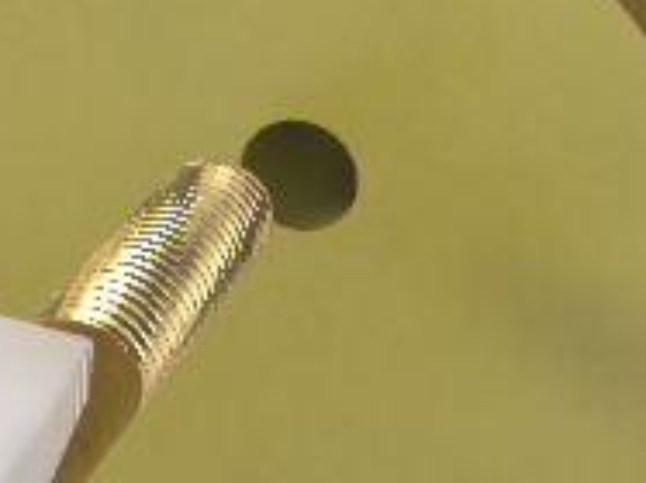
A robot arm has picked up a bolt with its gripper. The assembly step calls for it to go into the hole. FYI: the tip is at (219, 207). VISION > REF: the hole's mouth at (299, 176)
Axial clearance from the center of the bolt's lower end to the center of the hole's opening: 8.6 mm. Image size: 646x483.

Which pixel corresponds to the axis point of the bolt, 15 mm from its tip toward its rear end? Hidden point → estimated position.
(120, 324)

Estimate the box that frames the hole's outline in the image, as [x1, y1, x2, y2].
[240, 119, 357, 231]

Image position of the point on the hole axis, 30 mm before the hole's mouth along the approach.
(88, 370)

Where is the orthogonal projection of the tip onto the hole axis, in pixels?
(252, 219)

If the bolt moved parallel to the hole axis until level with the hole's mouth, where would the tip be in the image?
(269, 165)

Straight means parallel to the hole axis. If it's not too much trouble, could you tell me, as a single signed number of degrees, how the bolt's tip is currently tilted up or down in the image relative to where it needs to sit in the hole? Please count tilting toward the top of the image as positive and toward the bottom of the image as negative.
+4°

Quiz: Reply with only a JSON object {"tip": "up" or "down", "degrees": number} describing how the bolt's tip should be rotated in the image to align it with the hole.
{"tip": "down", "degrees": 4}

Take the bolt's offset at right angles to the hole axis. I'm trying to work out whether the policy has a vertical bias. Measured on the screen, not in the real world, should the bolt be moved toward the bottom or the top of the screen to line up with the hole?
Bottom

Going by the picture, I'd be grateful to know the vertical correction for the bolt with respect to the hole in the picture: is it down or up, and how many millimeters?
Down, 0.7 mm

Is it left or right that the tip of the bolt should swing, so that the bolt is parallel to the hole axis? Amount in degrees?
right, 1°

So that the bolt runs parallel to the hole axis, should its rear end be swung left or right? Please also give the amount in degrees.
left, 1°
